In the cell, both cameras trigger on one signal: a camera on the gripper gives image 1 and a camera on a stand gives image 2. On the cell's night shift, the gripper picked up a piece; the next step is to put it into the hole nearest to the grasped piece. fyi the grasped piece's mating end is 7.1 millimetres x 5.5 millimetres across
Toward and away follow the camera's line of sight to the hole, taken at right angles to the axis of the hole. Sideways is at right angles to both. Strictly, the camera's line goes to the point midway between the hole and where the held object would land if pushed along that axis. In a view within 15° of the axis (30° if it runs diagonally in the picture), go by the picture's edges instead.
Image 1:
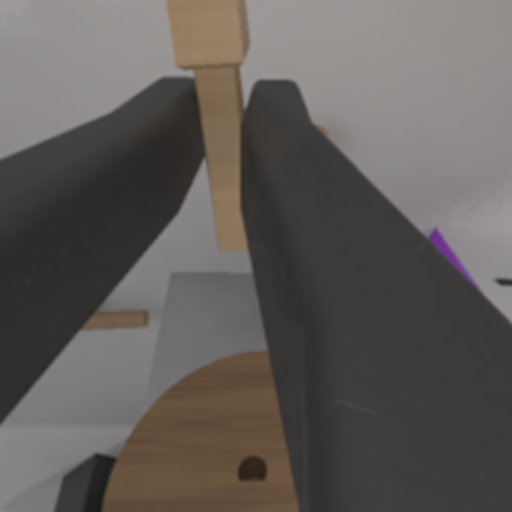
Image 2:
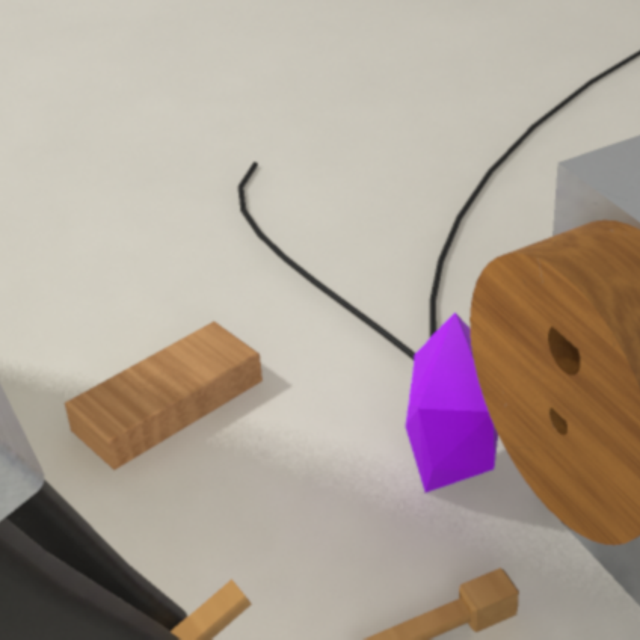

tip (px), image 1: (238, 243)
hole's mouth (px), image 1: (252, 470)
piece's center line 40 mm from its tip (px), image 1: (210, 15)
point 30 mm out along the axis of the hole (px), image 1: (248, 420)
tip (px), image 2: (242, 591)
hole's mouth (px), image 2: (558, 421)
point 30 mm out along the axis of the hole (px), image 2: (455, 468)
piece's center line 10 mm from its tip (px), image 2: (204, 623)
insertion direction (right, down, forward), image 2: [0.84, -0.30, 0.46]
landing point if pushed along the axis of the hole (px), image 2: (558, 442)
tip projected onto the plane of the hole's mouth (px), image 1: (252, 442)

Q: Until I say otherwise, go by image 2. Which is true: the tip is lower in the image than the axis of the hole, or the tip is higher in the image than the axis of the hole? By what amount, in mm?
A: lower, 4.7 mm

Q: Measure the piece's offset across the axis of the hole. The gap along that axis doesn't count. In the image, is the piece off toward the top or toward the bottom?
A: Bottom

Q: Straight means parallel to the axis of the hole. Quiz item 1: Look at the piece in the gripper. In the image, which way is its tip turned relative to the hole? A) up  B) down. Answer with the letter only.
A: A

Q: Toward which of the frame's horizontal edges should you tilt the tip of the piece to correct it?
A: Toward the bottom edge

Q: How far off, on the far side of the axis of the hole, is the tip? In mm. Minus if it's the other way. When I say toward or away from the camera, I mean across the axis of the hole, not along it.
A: 4.8

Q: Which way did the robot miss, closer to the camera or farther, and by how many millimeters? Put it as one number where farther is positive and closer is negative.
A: +4.8 mm

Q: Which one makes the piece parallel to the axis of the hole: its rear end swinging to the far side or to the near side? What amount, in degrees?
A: near side, 12°
